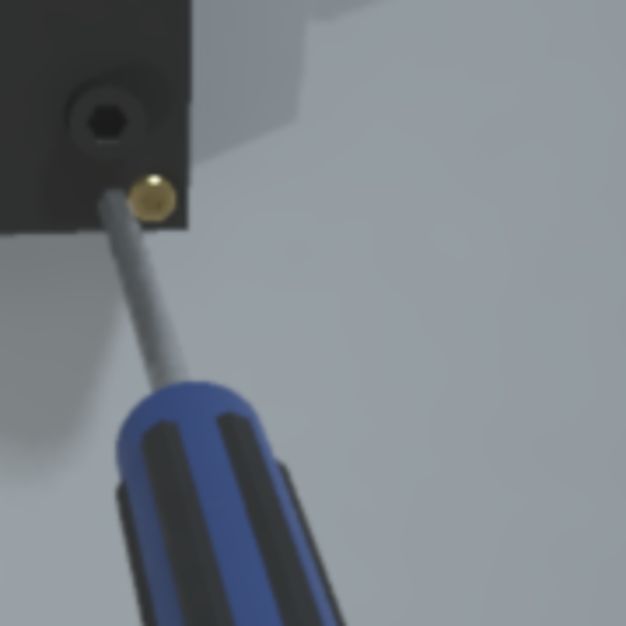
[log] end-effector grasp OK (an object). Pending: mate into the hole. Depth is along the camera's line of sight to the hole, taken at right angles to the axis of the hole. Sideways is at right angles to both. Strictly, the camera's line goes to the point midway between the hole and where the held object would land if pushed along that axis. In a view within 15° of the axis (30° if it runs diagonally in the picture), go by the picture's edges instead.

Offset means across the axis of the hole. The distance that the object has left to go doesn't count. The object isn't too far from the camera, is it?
Yes, it is.

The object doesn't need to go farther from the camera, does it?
No, it doesn't.

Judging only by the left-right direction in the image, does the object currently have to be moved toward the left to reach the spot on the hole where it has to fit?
No

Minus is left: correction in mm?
3.7 mm

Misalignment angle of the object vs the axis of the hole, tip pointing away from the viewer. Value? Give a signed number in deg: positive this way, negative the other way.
-2

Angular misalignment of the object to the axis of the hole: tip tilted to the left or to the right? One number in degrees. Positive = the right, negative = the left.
2

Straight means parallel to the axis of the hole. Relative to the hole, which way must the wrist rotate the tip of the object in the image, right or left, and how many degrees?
Left, 2 degrees

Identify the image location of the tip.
(114, 204)

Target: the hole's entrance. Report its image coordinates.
(107, 123)

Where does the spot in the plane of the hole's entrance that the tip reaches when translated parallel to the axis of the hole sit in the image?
(103, 181)

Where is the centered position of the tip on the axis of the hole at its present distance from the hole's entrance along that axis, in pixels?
(118, 143)
